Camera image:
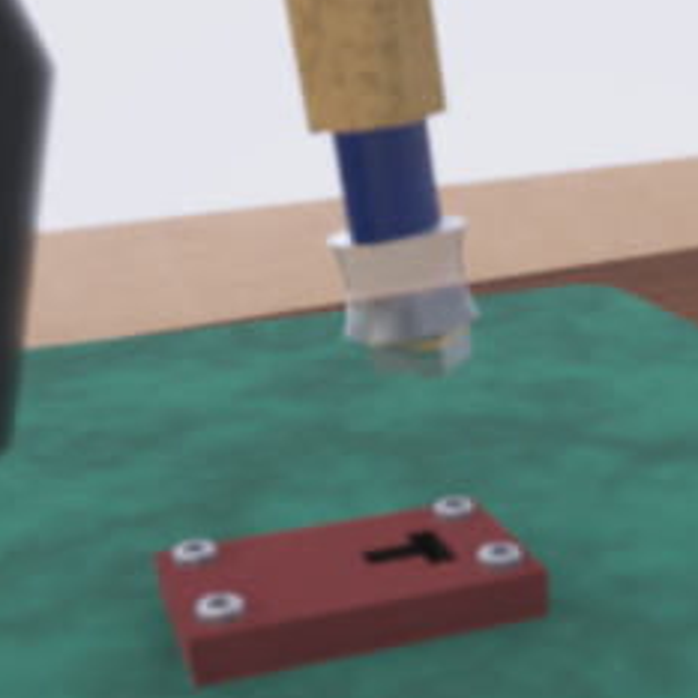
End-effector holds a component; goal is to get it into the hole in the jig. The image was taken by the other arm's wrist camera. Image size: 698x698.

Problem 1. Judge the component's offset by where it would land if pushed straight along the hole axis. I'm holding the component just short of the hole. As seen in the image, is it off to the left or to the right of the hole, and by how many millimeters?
To the right, 4 mm
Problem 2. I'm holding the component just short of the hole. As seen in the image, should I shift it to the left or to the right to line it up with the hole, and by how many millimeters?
To the left, 4 mm
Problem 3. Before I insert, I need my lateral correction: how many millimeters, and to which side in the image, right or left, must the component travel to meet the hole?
4 mm, left
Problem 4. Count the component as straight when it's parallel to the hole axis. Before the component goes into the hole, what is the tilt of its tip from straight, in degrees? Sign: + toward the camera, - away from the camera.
+2.5°
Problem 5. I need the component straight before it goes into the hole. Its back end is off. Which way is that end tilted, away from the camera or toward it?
Away from the camera.
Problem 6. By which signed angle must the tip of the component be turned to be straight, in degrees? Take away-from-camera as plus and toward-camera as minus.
+2.5°
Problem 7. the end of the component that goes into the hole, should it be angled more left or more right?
left
